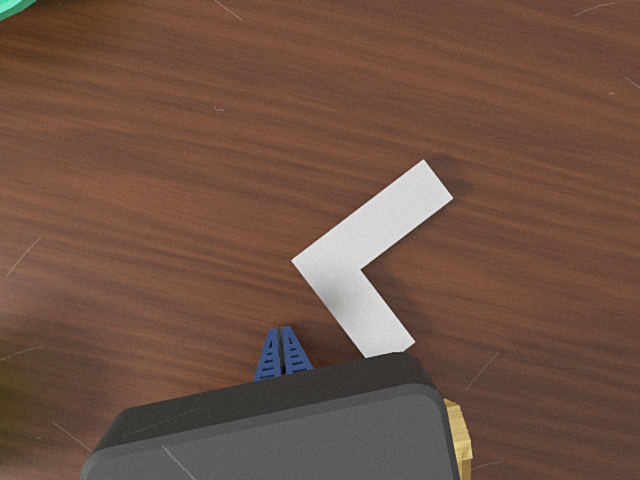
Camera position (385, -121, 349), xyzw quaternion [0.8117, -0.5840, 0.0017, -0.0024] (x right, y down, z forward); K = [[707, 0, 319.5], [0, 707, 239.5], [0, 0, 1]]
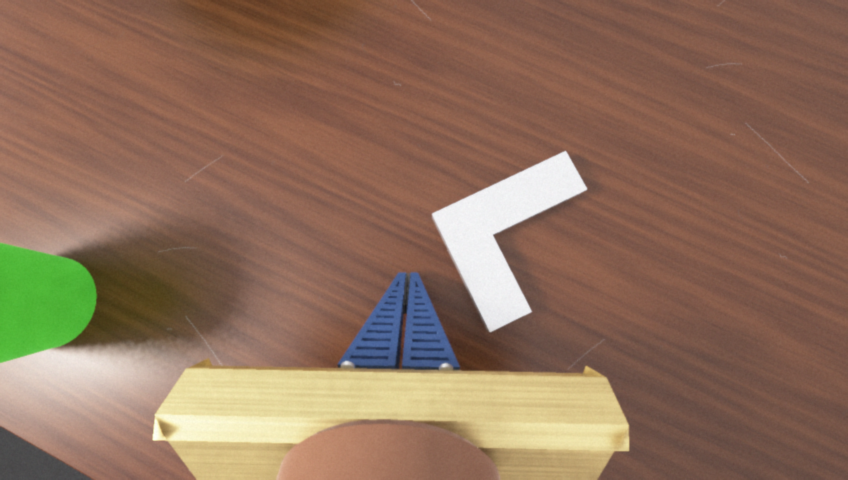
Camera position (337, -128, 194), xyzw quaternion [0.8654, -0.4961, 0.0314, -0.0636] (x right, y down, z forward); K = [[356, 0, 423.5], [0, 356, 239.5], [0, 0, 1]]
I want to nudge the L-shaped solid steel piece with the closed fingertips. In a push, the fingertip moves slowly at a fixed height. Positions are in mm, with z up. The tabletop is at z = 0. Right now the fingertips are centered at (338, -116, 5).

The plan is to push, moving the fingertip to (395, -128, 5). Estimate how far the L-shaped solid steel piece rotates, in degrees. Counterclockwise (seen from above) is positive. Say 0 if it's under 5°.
-24

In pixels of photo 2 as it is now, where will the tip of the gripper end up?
(480, 198)

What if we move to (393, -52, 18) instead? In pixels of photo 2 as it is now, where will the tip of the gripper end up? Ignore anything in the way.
(356, 123)
